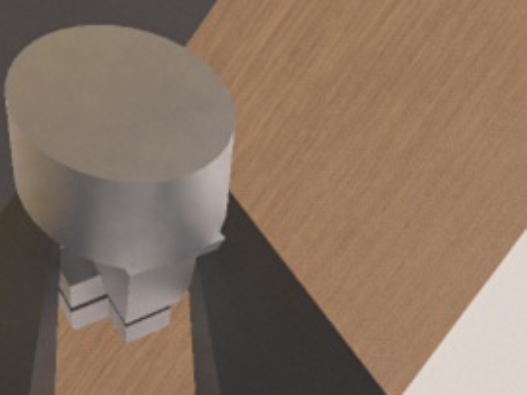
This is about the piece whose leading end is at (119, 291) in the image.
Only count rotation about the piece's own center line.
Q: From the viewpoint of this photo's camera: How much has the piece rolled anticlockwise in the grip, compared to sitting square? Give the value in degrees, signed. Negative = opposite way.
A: 26
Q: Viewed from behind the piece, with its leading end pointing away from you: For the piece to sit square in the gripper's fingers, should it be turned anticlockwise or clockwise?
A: clockwise
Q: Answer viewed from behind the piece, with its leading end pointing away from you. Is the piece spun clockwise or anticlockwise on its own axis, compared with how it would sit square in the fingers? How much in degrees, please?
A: 26° anticlockwise
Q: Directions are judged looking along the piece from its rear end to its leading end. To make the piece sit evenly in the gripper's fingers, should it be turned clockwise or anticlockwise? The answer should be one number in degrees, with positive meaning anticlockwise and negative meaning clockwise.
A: -26
